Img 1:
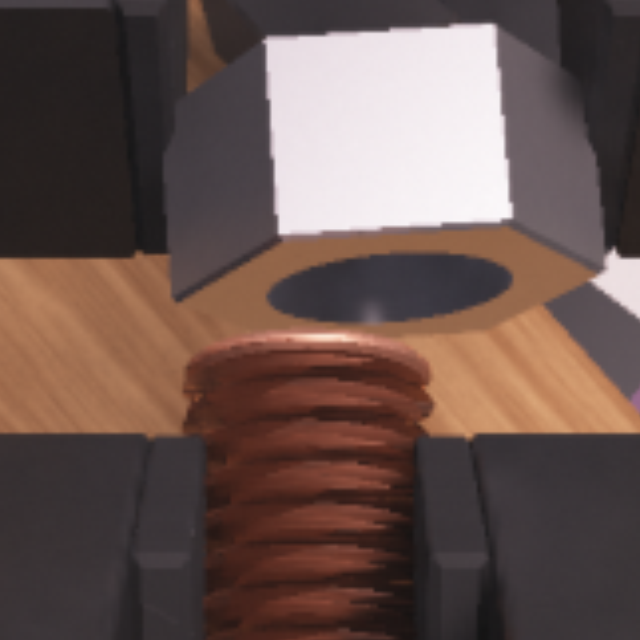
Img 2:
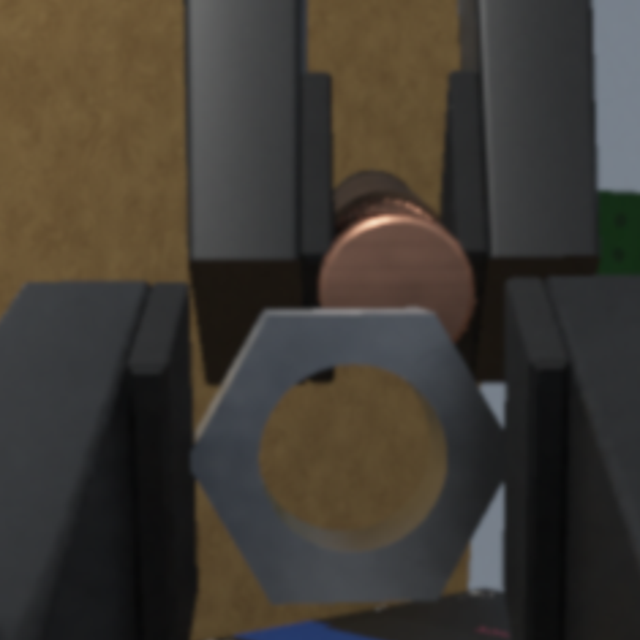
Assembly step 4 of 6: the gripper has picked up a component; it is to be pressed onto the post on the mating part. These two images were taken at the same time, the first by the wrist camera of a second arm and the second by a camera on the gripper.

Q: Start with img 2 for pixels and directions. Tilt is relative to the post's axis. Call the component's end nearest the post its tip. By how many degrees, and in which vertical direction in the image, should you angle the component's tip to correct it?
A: 3° up
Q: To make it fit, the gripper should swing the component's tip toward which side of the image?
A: Right
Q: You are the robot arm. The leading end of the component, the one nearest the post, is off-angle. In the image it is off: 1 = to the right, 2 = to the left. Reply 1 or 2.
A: 2
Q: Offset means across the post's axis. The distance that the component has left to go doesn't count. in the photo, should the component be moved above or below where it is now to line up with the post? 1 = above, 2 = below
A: 1
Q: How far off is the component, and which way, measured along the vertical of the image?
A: 10.2 mm toward the bottom
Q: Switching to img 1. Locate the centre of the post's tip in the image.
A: (308, 365)
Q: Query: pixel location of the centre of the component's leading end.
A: (389, 289)
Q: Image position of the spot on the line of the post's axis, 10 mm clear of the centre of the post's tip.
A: (308, 166)
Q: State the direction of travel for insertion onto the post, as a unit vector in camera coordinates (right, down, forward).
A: [0.00, 0.96, -0.29]
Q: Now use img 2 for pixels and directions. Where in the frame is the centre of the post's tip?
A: (397, 293)
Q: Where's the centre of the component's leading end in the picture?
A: (343, 443)
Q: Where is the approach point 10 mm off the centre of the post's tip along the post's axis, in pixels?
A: (400, 304)
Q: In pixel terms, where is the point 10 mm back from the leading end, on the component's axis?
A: (353, 457)
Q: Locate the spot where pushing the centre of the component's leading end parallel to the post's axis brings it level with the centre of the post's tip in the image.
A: (343, 428)
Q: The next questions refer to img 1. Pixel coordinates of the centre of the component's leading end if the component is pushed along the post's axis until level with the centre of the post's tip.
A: (390, 428)
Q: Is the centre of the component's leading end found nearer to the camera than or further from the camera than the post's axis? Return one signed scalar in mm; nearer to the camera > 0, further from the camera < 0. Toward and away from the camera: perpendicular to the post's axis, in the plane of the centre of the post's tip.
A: -10.2
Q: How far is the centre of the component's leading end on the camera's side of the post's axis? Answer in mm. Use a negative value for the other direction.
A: -10.2
